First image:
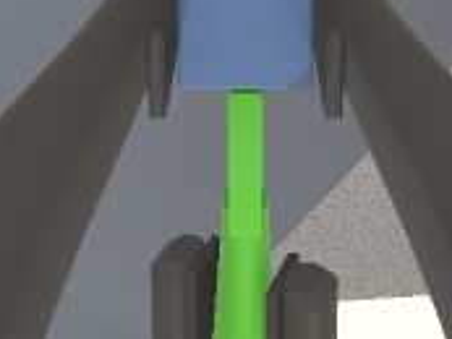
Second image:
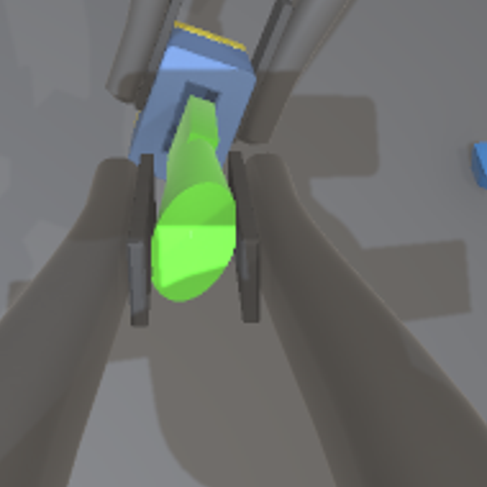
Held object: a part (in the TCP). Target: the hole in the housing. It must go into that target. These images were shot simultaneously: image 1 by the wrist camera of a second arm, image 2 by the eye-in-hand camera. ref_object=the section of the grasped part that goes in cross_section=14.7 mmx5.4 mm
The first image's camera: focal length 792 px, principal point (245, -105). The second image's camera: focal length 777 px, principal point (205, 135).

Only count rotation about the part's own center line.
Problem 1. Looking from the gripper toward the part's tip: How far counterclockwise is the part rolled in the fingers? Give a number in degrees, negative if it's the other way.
-21
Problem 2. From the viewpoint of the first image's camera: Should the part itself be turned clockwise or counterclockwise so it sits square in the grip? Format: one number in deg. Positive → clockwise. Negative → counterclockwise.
21
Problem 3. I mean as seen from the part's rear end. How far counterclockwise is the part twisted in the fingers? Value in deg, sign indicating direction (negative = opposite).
-21
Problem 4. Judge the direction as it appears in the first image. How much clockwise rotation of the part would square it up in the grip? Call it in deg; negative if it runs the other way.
21
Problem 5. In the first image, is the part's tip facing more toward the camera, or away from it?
Toward
